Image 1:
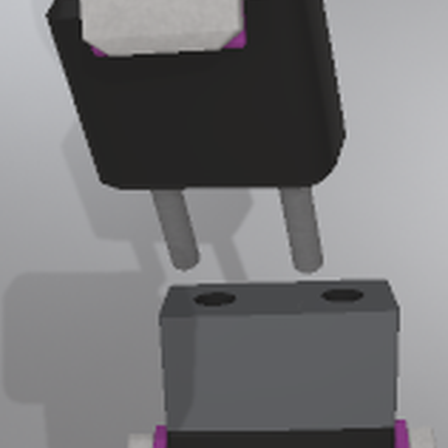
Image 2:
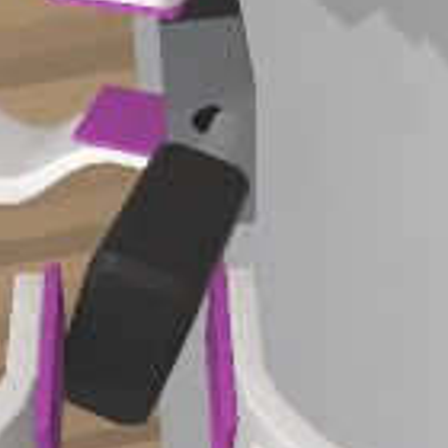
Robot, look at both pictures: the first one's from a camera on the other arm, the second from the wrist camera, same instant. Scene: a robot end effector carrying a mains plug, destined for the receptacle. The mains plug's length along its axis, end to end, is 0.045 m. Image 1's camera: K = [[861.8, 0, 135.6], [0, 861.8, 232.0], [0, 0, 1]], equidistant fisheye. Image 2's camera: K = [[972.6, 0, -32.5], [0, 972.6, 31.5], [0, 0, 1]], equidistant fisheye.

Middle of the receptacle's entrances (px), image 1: (278, 297)
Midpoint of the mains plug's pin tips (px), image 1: (246, 264)
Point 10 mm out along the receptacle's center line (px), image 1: (276, 231)
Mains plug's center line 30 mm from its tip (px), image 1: (202, 80)
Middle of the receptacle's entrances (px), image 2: (212, 160)
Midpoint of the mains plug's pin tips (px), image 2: (213, 162)
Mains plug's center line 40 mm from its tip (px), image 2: (129, 329)
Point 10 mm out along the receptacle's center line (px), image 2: (217, 202)
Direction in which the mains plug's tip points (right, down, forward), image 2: [0.47, -0.47, 0.75]
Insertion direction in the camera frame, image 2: [0.11, -0.59, 0.80]
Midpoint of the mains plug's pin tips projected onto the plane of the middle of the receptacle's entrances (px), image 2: (211, 141)
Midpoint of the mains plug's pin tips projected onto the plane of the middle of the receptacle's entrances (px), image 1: (247, 298)
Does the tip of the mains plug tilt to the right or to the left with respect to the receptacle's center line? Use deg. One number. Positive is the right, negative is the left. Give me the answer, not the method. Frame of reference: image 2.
+20
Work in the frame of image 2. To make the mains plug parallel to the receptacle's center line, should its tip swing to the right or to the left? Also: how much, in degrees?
Left, 20 degrees
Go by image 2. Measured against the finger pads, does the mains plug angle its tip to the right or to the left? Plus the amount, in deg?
Right, 21 degrees
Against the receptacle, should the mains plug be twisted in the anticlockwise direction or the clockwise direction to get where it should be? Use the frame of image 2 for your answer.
anticlockwise
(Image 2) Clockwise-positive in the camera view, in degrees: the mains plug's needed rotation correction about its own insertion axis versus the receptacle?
-17°
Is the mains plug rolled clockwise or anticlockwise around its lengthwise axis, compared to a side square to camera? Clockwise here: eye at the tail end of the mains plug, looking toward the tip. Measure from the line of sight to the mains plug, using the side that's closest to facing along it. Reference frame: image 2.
Anticlockwise
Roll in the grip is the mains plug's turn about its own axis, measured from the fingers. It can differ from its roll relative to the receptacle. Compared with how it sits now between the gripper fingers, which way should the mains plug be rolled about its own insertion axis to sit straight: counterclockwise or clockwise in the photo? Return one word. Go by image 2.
counterclockwise
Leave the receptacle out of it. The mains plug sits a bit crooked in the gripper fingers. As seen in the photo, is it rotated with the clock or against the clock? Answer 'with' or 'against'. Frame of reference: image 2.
with
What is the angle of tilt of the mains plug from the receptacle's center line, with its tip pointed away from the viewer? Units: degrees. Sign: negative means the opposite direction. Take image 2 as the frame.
+10
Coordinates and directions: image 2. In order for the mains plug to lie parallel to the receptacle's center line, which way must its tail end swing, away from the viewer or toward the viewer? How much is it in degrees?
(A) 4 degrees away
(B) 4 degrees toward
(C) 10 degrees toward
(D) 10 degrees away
D
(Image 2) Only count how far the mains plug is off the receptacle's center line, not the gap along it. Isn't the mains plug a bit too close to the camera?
Yes
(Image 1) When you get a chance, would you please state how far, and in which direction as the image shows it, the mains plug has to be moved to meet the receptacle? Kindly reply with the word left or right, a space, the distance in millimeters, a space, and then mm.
right 5 mm
